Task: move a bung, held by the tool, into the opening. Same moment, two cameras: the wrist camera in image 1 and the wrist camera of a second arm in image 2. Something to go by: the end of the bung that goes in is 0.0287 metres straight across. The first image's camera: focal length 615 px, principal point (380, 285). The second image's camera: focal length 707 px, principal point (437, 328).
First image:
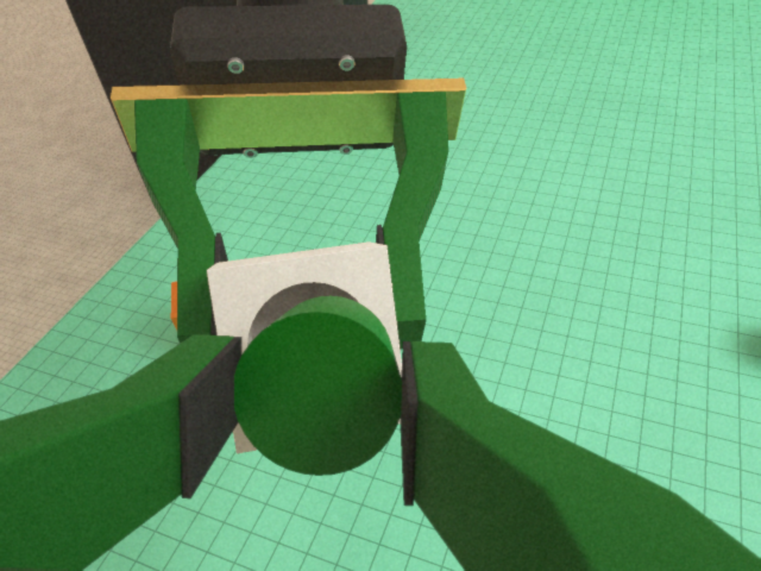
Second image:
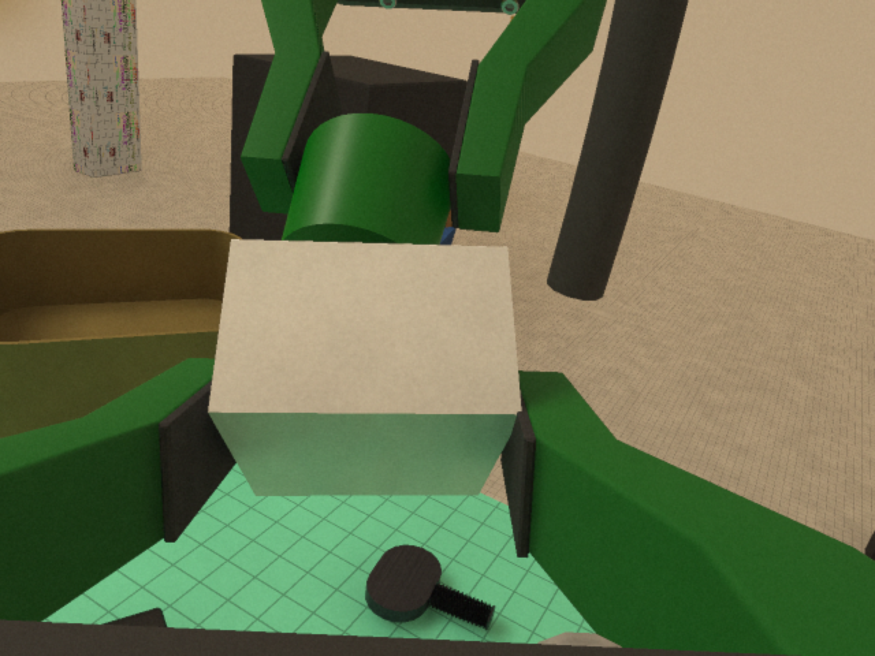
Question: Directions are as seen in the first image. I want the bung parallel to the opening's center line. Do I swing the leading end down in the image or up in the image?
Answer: Down
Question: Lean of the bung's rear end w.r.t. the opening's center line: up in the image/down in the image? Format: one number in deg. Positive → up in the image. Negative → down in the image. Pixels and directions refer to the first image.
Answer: -4
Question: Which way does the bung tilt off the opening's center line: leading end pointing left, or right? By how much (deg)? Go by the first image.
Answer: Right, 11°
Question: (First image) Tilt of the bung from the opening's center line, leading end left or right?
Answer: Right
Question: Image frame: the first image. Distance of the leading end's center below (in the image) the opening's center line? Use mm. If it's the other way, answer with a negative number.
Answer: 1.0
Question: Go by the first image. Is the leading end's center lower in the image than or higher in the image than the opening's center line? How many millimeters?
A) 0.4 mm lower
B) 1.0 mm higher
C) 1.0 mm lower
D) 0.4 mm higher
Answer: C
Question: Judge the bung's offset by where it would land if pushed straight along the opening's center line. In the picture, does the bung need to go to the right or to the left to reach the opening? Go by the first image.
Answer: It needs to go to the left.
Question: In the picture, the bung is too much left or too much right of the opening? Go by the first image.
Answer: Too much right
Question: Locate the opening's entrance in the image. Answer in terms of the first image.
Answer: (312, 345)
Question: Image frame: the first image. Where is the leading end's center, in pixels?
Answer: (330, 357)
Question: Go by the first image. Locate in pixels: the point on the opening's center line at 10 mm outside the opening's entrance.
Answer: (315, 354)
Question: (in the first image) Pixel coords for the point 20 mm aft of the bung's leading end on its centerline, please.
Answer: (320, 388)
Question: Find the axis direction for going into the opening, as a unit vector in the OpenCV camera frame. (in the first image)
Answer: [-0.17, -0.10, 0.98]
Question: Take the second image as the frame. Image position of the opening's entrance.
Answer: (370, 309)
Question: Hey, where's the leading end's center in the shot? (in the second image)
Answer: (352, 272)
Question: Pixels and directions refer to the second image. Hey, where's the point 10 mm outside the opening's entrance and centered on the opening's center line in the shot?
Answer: (371, 260)
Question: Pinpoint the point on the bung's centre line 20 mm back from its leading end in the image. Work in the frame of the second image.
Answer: (376, 189)
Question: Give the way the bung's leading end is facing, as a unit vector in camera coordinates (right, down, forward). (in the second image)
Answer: [-0.16, 0.85, -0.51]
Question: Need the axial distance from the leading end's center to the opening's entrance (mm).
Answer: 8.3 mm
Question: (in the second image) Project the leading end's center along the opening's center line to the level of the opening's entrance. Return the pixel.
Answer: (351, 313)
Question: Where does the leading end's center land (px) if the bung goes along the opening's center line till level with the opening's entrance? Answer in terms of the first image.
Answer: (327, 349)
